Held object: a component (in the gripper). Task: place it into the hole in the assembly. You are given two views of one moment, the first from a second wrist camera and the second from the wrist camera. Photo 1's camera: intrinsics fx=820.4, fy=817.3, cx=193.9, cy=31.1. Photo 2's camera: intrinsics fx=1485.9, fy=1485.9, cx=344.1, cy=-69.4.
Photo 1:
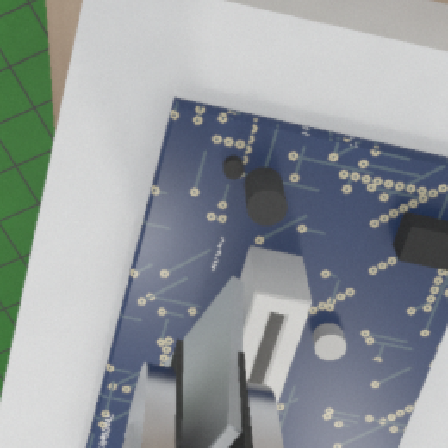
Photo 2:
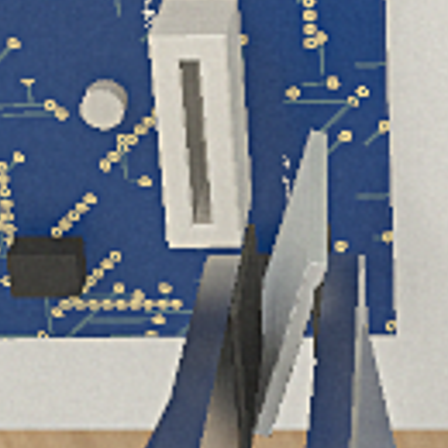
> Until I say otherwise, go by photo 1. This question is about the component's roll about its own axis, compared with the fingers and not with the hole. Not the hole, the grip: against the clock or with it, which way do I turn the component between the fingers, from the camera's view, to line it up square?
against
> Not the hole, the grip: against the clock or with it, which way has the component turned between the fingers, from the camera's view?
with
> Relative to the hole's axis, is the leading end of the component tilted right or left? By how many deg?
4° right
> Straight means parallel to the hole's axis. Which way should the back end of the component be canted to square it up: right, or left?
It should be canted right.
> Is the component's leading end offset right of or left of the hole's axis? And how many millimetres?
9.9 mm left
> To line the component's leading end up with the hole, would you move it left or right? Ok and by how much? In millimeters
9.9 mm right
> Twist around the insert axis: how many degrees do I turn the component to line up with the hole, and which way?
19°, counterclockwise
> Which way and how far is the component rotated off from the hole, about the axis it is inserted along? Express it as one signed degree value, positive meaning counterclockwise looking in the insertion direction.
-19°
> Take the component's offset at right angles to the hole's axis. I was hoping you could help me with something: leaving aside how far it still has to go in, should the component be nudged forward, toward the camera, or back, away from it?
back
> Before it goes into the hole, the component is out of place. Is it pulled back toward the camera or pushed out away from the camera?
Pulled back
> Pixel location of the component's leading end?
[199, 327]
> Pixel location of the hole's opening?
[259, 371]
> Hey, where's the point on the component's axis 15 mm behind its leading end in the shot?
[193, 392]
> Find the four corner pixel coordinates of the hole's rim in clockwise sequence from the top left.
[270, 313], [285, 316], [249, 426], [235, 424]
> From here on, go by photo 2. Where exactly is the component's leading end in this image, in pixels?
[294, 208]
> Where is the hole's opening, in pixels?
[195, 145]
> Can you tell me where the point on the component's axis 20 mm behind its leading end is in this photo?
[291, 292]
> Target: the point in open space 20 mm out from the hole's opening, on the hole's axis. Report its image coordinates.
[172, 226]
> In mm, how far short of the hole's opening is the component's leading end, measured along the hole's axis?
2.3 mm
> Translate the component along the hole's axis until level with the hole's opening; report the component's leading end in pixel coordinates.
[295, 199]
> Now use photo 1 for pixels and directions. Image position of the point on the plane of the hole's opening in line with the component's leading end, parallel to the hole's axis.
[199, 318]
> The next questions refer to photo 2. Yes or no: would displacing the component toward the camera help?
Yes
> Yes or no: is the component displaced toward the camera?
No
